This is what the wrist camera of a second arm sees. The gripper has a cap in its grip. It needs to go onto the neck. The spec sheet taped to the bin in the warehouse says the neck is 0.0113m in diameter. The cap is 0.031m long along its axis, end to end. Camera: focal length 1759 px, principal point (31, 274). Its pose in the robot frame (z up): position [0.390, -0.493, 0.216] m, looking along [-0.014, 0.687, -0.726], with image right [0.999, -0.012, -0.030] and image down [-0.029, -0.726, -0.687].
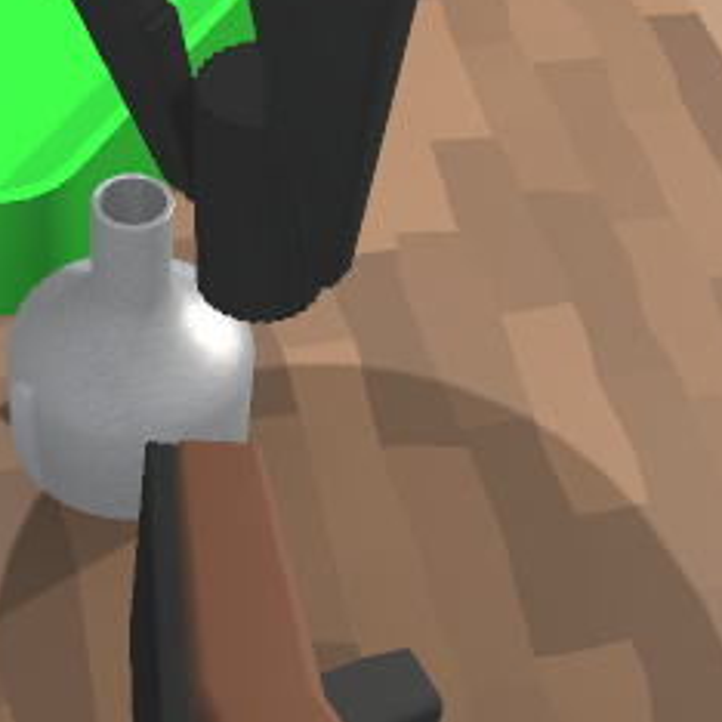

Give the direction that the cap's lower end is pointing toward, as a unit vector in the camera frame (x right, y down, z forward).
[0.07, 0.71, 0.70]
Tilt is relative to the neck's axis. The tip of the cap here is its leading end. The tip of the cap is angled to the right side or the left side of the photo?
It is angled to the right side.
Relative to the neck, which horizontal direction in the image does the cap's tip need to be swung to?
Left
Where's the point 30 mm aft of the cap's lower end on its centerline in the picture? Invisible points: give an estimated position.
(264, 88)
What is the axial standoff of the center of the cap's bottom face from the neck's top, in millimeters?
6.7 mm
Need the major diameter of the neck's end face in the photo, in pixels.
83 px
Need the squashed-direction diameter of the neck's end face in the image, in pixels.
57 px
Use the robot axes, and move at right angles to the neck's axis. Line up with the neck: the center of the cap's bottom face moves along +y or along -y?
+y
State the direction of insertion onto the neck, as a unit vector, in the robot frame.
[0.00, 0.00, -1.00]
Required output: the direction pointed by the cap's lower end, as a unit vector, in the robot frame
[0.04, -0.04, -1.00]
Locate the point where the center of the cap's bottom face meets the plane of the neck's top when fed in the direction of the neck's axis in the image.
(256, 313)
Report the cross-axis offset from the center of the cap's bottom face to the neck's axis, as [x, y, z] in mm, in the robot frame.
[-14.7, 21.2, 0.0]
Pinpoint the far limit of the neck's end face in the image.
(135, 172)
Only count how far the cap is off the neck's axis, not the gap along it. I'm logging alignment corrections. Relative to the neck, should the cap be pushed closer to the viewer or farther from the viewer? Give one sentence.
It should be pushed farther from the viewer.
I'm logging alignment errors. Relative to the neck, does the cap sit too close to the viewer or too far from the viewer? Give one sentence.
It sits too close to the viewer.
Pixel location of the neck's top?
(132, 201)
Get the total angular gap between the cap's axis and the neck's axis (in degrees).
3 degrees
